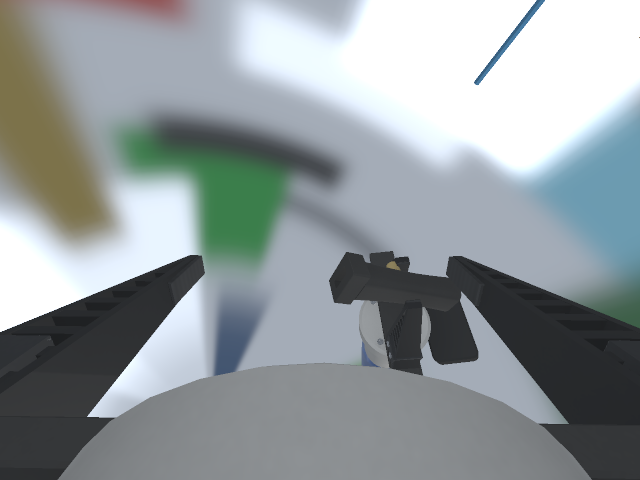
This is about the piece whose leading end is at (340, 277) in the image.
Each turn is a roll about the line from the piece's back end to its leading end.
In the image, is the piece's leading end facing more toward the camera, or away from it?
toward
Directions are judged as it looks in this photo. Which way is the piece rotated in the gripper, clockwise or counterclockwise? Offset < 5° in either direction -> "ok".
counterclockwise
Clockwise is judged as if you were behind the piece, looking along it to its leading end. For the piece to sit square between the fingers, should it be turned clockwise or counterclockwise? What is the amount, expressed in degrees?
counterclockwise, 16°
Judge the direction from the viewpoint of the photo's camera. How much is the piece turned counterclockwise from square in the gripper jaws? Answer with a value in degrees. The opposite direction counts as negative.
+16
